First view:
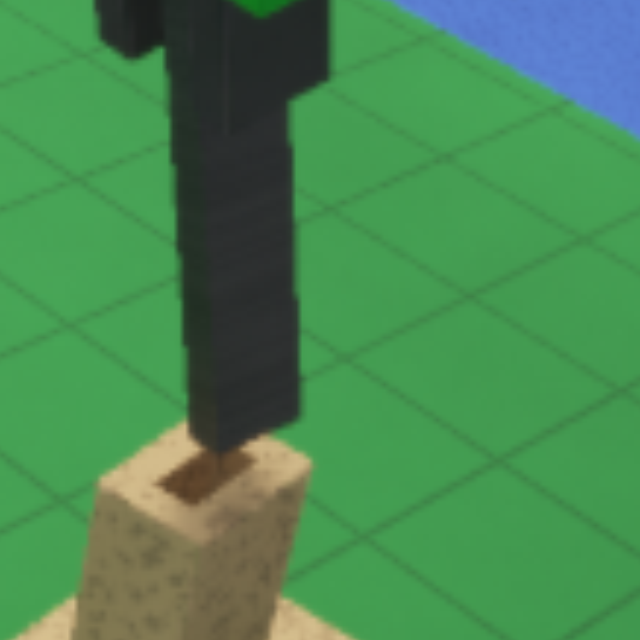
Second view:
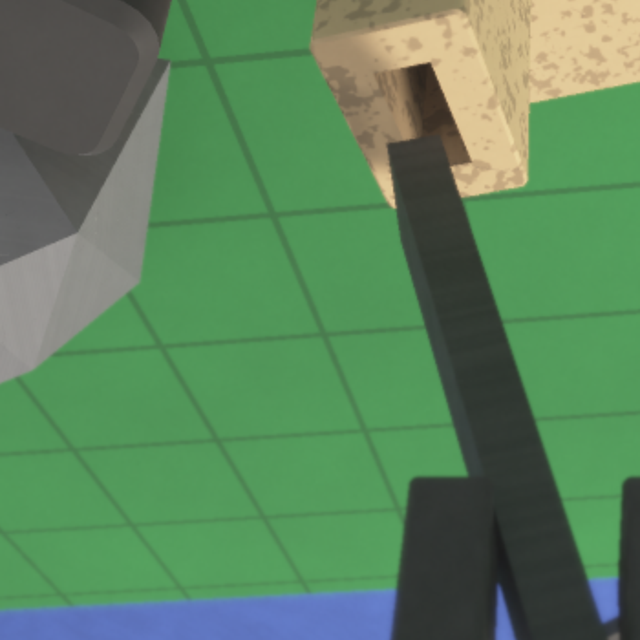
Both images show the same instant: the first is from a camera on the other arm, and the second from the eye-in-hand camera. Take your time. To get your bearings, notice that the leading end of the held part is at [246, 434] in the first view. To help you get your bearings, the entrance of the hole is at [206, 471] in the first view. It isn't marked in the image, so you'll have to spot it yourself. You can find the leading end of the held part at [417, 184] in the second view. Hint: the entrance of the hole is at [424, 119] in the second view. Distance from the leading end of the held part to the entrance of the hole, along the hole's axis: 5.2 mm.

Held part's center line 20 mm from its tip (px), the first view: [239, 298]
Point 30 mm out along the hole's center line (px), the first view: [246, 287]
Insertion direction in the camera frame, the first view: [-0.09, 0.77, 0.63]
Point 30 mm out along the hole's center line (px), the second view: [408, 323]
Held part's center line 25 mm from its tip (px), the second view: [465, 339]
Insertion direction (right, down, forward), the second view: [0.00, -0.85, 0.52]
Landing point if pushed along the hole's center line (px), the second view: [420, 152]
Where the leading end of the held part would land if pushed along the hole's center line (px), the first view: [239, 464]

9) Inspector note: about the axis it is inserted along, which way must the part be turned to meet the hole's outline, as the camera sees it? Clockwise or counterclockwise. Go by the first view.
counterclockwise

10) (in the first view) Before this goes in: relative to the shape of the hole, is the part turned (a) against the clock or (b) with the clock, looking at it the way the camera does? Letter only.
b

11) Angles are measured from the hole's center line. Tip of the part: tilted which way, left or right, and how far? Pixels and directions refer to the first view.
13.6° to the right

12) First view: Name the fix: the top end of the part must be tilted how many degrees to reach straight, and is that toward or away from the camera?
7.9 degrees toward the camera

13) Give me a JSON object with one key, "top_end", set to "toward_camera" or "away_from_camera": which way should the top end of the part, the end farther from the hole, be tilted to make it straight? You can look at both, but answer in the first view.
{"top_end": "toward_camera"}

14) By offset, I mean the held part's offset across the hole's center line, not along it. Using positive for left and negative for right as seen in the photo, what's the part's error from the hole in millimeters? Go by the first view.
-4.1 mm

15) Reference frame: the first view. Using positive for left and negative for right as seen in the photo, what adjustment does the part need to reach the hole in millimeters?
+4.1 mm

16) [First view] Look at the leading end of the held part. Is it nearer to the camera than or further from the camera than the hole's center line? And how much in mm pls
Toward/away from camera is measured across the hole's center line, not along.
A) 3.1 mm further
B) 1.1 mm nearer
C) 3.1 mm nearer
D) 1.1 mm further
A
